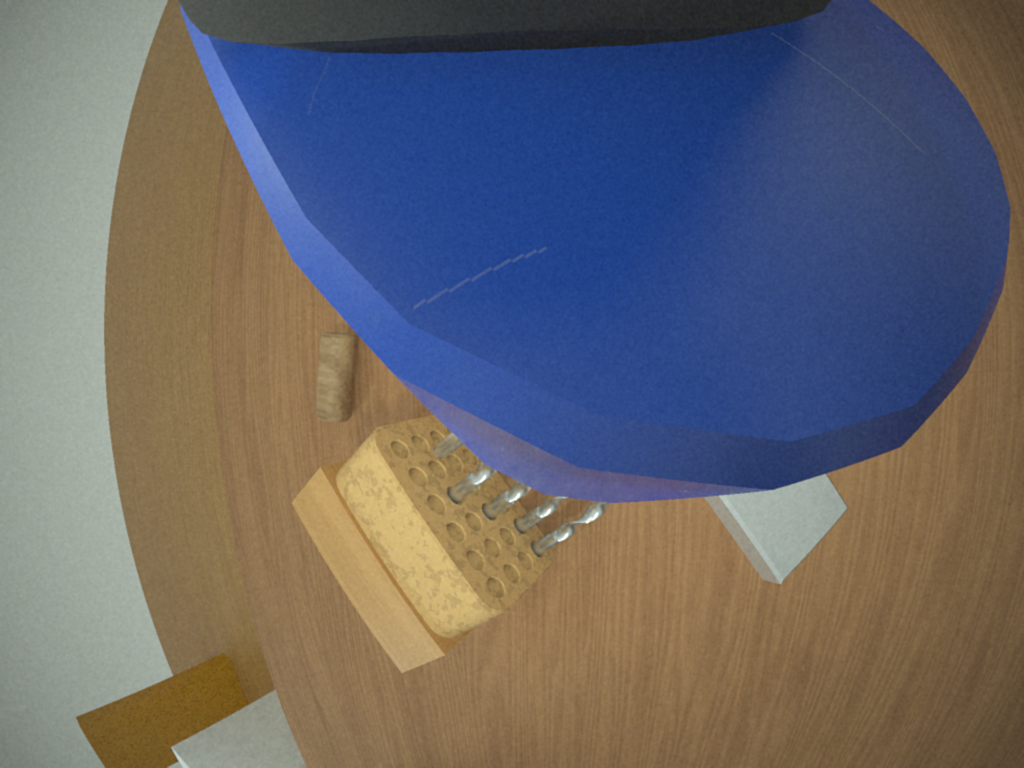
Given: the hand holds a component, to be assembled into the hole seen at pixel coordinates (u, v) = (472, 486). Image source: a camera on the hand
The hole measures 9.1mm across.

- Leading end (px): [438, 453]
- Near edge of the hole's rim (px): [468, 490]
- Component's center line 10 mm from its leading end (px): [452, 442]
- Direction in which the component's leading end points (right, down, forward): [-0.66, 0.54, 0.52]
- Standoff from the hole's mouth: 5 mm
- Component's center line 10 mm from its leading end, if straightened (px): [452, 440]
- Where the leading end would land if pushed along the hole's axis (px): [432, 458]
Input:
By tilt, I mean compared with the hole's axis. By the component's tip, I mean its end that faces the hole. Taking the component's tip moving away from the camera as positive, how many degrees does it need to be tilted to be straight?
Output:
-8°
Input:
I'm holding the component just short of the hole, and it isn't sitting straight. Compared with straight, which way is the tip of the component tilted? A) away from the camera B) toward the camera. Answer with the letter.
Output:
A
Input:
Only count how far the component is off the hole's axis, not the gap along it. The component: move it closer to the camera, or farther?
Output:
Farther
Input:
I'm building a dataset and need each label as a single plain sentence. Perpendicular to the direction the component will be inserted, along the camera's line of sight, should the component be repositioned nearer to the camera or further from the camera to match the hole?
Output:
It should be repositioned further from the camera.
